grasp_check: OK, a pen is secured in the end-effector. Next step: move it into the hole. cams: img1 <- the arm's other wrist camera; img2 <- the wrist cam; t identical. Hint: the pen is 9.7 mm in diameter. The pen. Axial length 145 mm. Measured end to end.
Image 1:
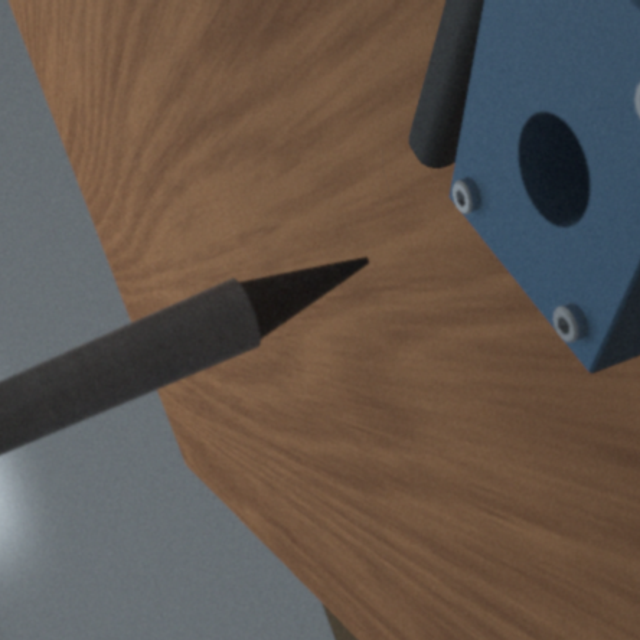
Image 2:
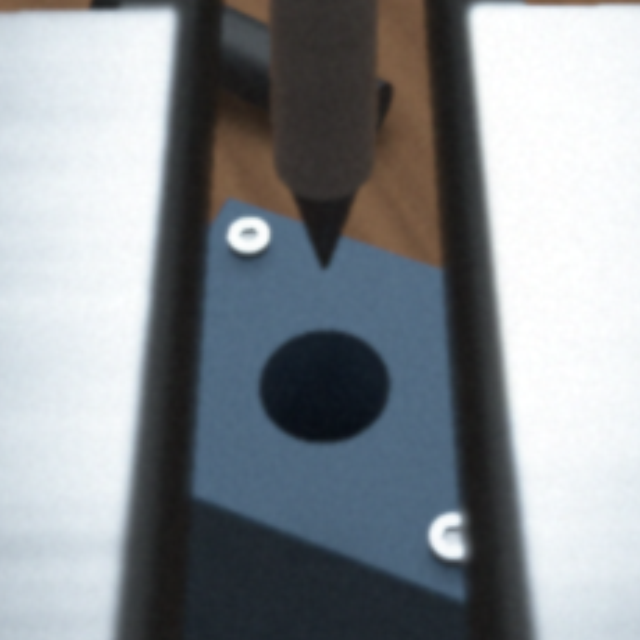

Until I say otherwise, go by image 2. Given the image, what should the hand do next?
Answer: Move the pen 2.4 mm farther from the camera. Then guide it straight in.
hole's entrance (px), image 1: [552, 170]
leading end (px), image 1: [367, 260]
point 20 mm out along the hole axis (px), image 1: [387, 241]
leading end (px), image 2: [324, 265]
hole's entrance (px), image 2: [324, 385]
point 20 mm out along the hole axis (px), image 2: [324, 269]
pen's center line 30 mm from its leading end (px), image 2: [324, 53]
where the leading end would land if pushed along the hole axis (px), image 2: [324, 404]
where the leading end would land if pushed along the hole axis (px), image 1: [564, 175]
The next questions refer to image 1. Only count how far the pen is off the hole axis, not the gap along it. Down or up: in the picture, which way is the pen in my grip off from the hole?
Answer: down
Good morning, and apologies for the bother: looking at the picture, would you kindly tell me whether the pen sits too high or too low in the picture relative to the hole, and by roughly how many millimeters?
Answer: Too low, by 1.1 mm
